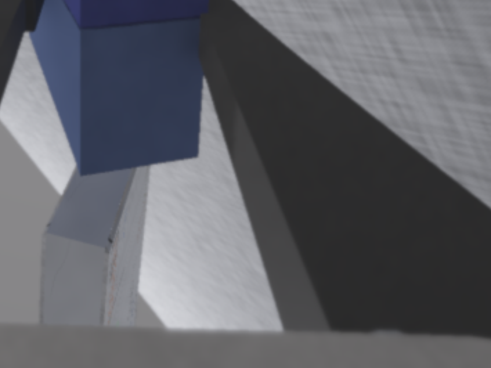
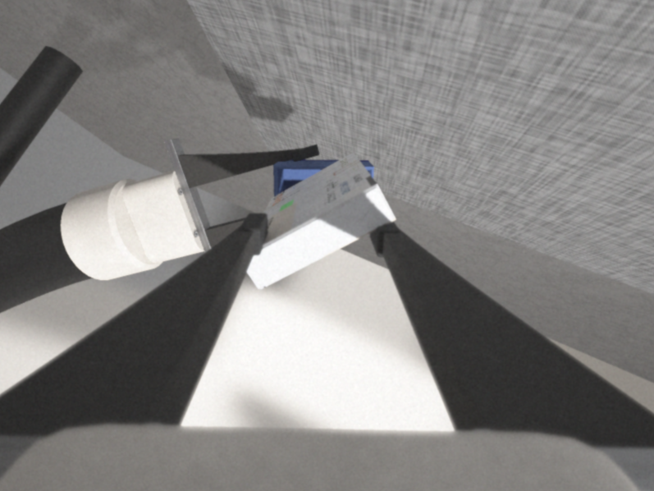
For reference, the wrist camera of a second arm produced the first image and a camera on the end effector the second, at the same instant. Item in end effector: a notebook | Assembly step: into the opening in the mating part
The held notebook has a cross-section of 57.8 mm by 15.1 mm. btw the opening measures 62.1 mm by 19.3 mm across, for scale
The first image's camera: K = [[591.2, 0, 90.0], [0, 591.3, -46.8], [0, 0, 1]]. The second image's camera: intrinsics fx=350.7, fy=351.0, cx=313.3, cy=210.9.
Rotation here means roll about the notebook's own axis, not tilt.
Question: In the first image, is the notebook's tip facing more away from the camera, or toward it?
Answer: toward

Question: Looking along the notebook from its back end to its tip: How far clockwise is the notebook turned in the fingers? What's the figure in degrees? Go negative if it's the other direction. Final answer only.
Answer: -30

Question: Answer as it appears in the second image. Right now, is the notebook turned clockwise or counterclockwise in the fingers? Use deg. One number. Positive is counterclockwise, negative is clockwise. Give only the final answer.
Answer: 30

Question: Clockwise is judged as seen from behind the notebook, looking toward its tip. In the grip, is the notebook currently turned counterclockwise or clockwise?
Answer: counterclockwise
